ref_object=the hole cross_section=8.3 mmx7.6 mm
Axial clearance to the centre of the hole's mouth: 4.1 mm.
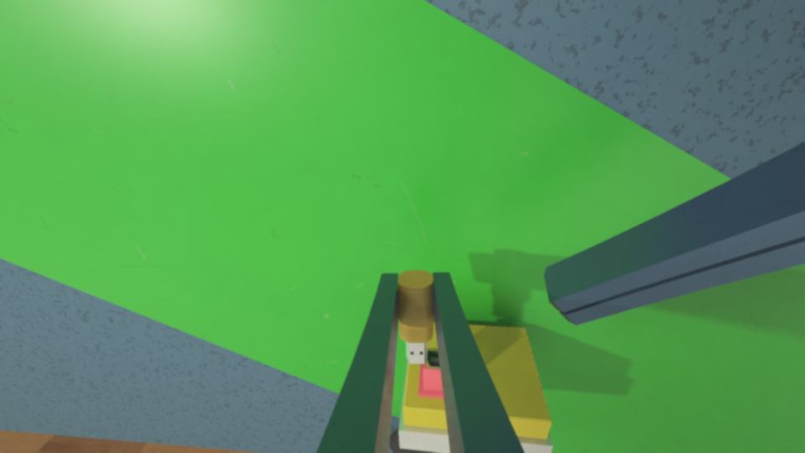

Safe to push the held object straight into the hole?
Not yet. Tilt the held object's back end 3° nearer to the camera, pivoting on its tip. Roll it 5° clockwise, as seen from its back end. Shift the held object 8.2 mm to the right and 2.5 mm further from the camera. Then guide it straight in.
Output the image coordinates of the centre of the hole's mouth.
[437, 358]
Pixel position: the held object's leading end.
[416, 356]
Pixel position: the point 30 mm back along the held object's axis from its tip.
[416, 294]
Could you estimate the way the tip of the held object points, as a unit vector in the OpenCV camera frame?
[0.03, 0.90, 0.44]
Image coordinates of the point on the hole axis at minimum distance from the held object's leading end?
[437, 351]
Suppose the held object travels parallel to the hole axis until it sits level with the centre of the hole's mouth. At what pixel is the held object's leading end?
[416, 363]
